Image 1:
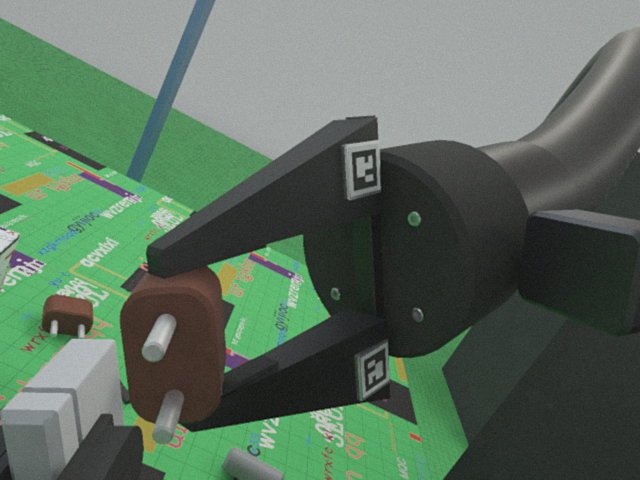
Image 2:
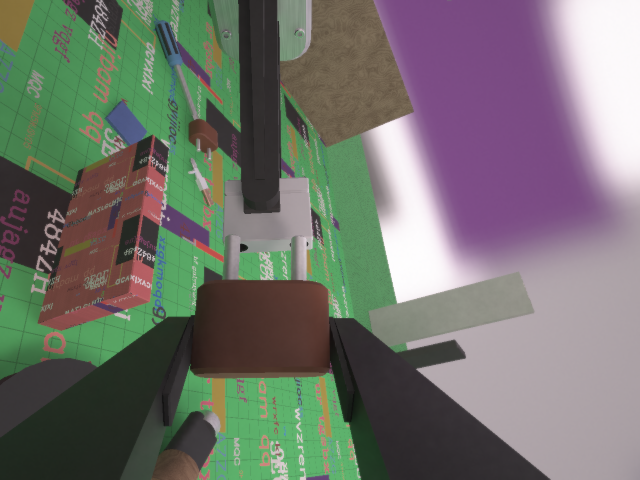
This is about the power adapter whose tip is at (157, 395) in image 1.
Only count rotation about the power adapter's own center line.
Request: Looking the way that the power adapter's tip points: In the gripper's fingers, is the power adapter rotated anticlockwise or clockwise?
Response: Anticlockwise

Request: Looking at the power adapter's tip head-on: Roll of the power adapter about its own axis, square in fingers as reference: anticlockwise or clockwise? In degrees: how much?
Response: Clockwise, 3 degrees

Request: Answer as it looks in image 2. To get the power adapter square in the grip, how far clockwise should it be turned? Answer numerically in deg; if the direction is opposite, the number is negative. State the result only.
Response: 3

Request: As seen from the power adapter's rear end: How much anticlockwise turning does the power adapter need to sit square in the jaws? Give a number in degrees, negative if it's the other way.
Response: -3
